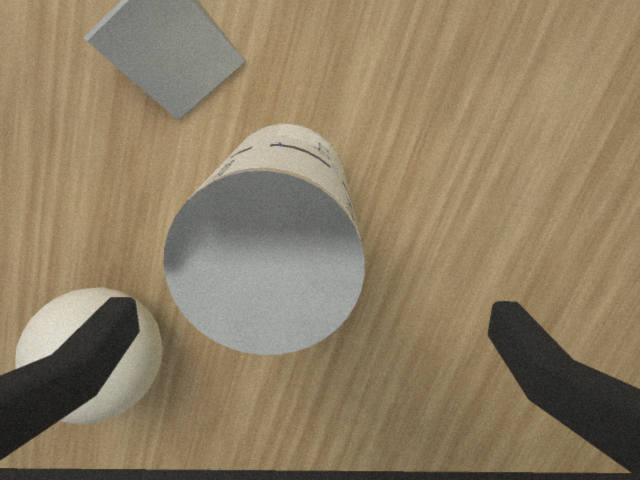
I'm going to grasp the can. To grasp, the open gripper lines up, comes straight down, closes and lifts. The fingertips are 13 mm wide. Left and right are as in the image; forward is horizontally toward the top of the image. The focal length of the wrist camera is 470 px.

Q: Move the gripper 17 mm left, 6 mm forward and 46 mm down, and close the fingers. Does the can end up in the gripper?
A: Yes.

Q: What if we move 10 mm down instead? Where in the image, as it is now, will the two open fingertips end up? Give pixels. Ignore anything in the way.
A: [149, 300] and [478, 304]

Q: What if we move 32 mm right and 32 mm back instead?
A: [254, 405] and [578, 408]
